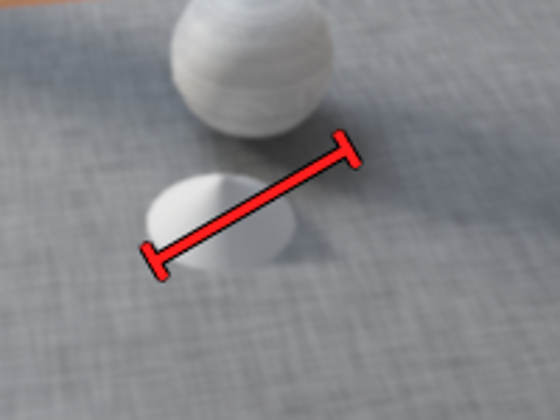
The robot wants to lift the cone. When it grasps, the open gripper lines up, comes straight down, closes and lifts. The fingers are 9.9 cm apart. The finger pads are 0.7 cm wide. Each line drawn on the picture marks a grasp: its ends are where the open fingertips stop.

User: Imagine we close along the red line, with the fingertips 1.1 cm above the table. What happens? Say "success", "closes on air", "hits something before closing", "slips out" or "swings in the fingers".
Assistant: slips out
